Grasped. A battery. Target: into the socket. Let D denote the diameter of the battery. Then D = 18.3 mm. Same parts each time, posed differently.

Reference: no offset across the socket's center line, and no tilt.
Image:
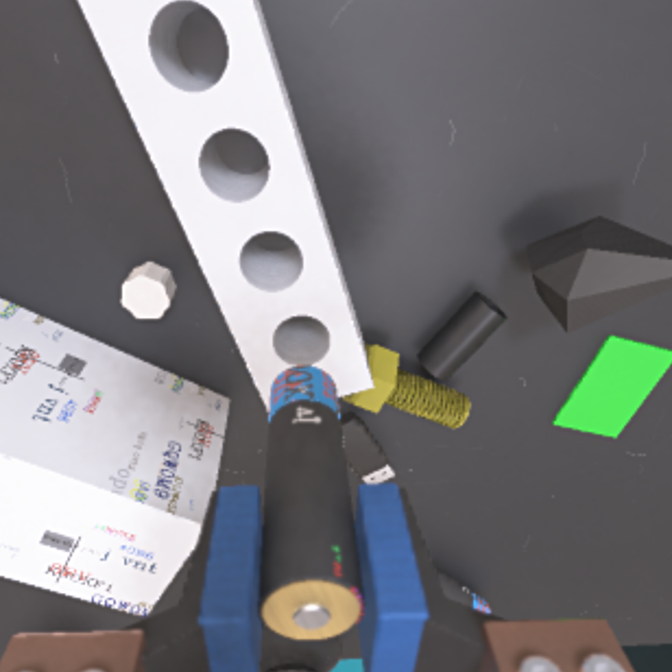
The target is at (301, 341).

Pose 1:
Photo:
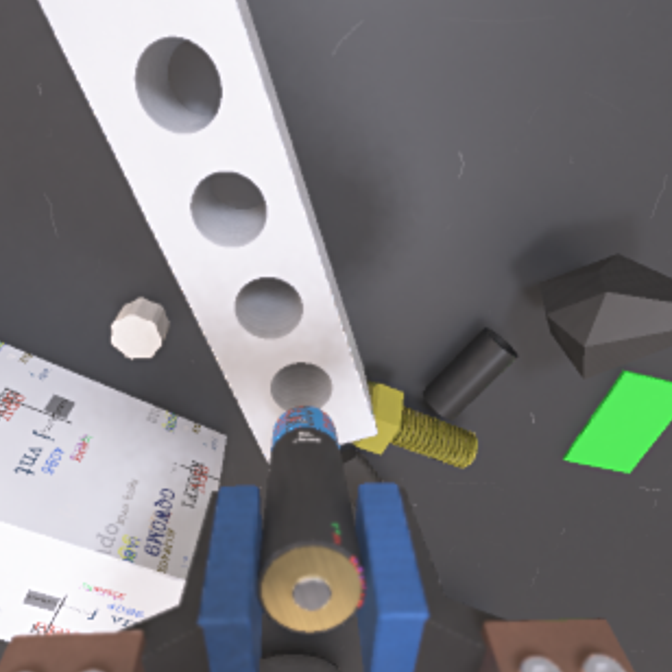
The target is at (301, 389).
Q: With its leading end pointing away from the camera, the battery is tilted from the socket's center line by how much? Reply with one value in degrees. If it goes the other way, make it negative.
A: +16.4

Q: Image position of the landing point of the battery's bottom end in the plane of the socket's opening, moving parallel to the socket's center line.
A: (303, 405)

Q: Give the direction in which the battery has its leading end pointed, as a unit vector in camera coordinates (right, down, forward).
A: [-0.04, -0.27, 0.96]

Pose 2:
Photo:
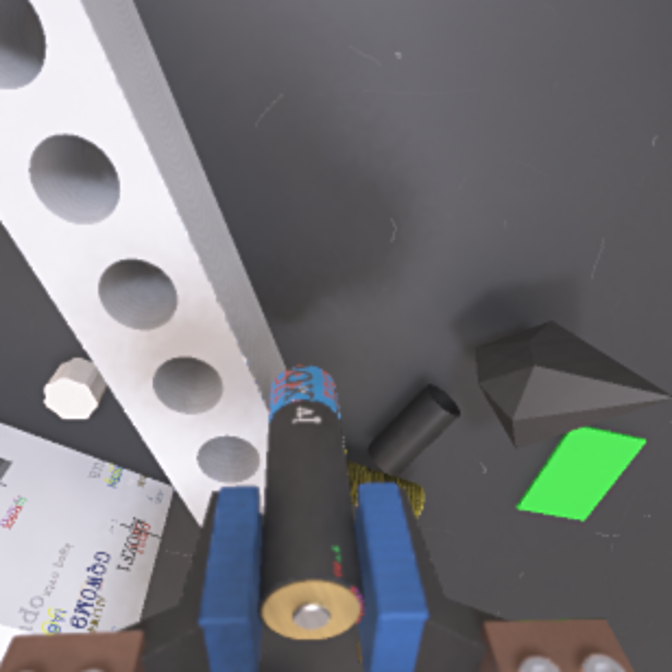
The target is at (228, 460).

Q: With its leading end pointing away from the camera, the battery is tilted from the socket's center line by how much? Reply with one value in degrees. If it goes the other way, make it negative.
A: 0.0

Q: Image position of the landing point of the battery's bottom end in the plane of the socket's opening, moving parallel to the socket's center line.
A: (303, 392)

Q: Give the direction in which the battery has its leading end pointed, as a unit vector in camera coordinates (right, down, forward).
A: [-0.04, -0.53, 0.84]

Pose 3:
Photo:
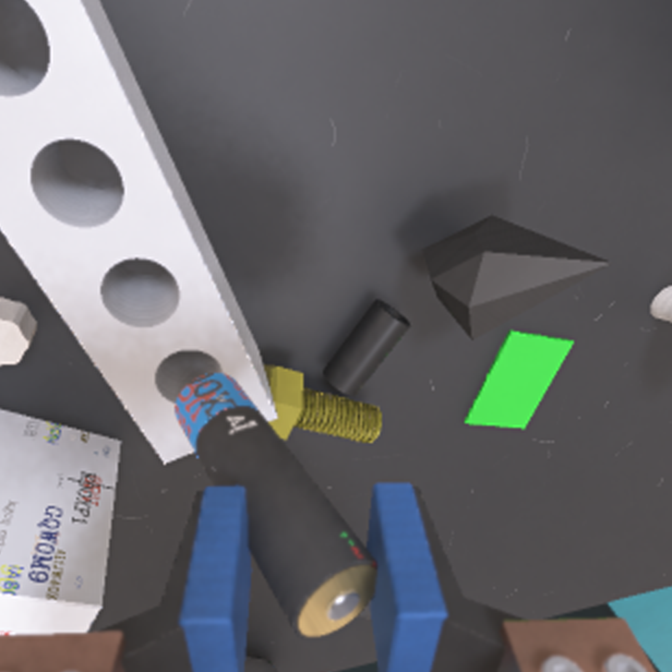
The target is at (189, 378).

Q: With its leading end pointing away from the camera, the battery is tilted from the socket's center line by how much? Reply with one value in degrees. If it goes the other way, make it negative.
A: -0.2

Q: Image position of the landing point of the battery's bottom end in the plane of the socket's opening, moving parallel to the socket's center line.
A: (205, 377)

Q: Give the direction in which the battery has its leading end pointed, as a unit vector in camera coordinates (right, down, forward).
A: [-0.50, -0.49, 0.72]

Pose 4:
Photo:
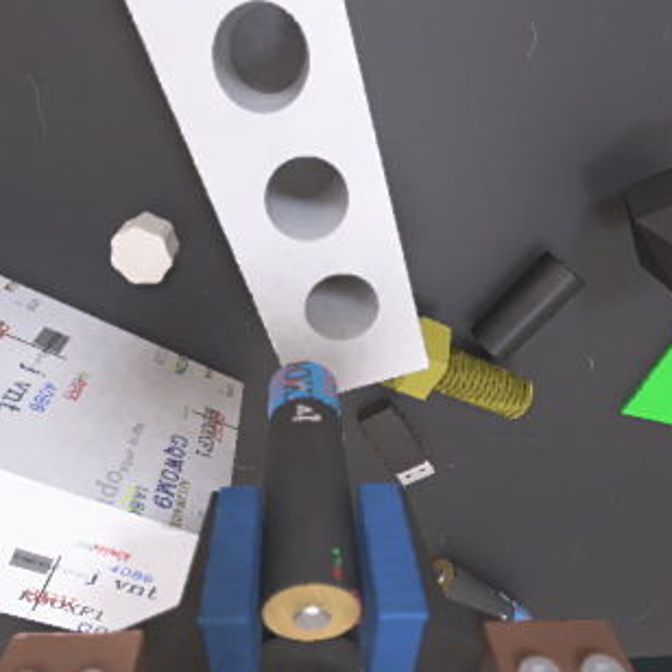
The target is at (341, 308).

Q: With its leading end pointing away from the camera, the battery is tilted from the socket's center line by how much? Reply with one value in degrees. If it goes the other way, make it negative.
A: -0.3

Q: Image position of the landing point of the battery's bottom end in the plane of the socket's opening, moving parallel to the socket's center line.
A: (303, 386)

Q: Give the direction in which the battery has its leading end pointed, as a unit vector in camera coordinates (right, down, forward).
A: [-0.04, -0.56, 0.83]

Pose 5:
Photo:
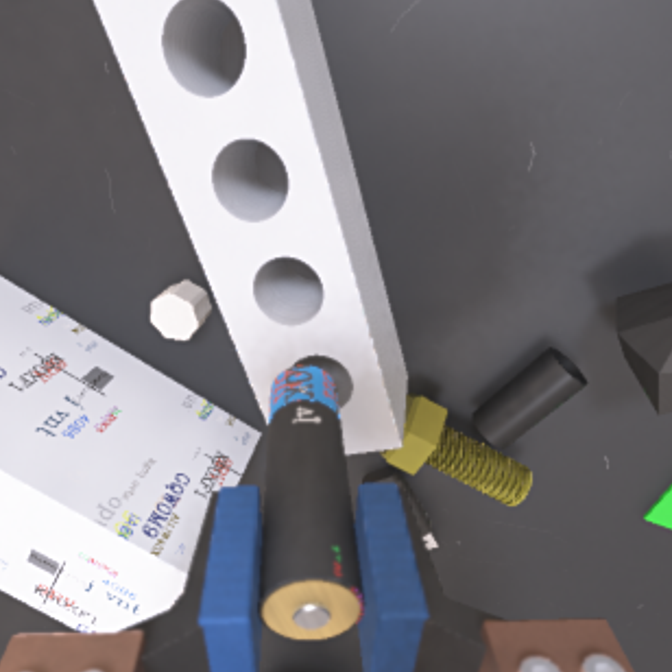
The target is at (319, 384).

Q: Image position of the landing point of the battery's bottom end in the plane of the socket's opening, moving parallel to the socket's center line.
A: (306, 385)

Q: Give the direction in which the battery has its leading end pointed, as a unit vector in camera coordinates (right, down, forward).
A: [-0.04, -0.53, 0.84]

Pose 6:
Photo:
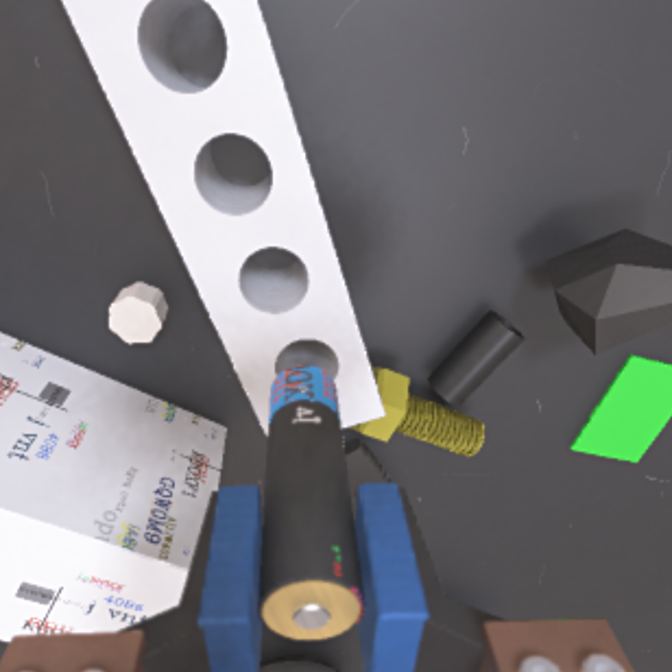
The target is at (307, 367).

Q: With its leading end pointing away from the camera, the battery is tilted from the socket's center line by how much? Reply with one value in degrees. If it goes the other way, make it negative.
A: -1.8

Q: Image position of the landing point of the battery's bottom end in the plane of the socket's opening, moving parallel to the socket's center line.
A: (302, 371)

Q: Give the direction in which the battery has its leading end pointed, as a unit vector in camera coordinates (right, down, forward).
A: [-0.04, -0.53, 0.84]

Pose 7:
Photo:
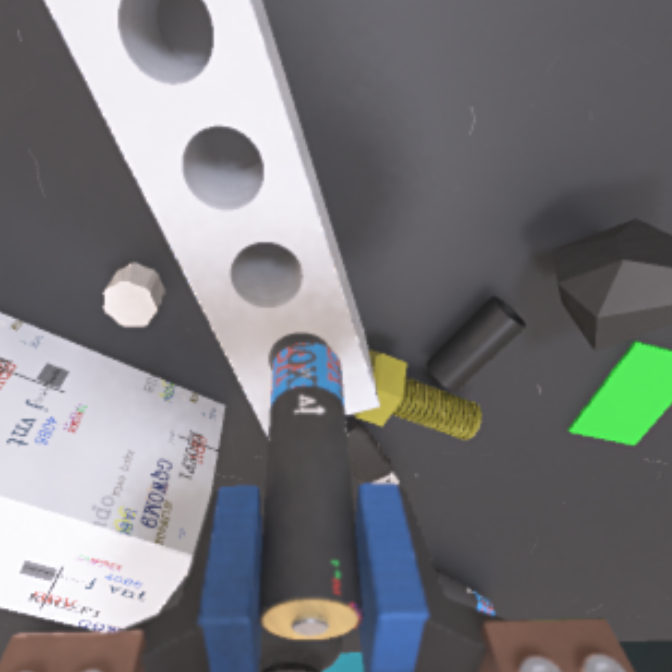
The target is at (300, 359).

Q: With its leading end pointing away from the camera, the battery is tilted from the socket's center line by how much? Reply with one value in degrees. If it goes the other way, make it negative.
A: -6.3

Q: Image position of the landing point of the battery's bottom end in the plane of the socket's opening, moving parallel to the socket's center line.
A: (306, 342)

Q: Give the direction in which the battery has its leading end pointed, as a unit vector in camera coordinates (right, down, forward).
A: [-0.02, -0.67, 0.74]
